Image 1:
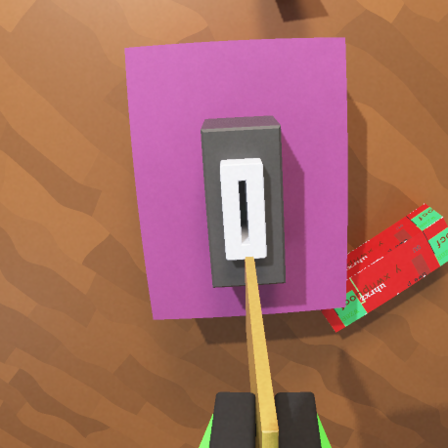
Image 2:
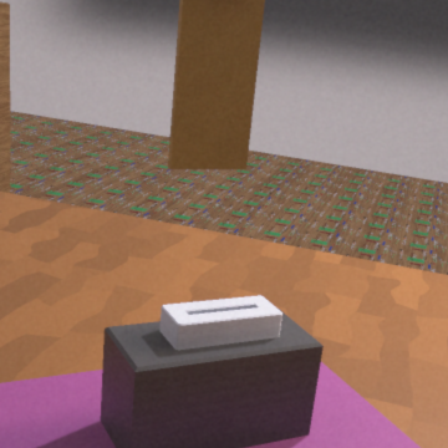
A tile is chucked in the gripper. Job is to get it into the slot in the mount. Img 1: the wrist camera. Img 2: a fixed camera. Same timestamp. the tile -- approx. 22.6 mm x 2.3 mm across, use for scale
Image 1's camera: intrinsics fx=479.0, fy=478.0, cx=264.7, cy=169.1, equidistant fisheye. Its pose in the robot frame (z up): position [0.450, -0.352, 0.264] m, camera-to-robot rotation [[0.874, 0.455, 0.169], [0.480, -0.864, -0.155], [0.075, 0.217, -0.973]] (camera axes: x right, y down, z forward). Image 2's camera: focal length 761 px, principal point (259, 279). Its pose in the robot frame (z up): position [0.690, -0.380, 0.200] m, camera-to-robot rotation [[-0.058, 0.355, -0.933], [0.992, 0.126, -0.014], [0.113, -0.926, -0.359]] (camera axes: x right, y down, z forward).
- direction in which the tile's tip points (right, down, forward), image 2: [-0.11, 0.93, 0.36]
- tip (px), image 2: (207, 168)
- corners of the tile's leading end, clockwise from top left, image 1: (244, 256), (253, 256), (254, 330), (246, 331)
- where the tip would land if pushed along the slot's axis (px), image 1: (244, 237)
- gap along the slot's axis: 43.4 mm
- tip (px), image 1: (249, 295)
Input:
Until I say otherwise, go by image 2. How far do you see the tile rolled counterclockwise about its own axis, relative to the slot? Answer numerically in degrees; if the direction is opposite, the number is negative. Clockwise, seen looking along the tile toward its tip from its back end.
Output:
-2
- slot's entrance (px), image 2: (222, 308)
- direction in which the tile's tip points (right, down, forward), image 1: [-0.07, -0.22, 0.97]
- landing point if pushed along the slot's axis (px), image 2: (195, 311)
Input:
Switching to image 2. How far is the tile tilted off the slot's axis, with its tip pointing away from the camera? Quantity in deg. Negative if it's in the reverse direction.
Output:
0
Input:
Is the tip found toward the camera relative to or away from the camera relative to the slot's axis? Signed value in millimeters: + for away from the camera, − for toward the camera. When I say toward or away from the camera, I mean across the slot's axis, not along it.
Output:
-3.7
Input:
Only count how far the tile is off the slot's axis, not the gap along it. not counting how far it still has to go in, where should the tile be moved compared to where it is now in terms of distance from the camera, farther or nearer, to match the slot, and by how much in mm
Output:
farther, 3.7 mm
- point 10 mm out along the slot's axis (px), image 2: (226, 278)
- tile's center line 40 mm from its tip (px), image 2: (221, 17)
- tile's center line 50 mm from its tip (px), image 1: (263, 423)
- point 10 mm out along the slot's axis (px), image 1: (244, 222)
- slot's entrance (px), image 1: (243, 213)
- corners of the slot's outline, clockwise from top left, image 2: (186, 310), (254, 303), (258, 307), (189, 314)
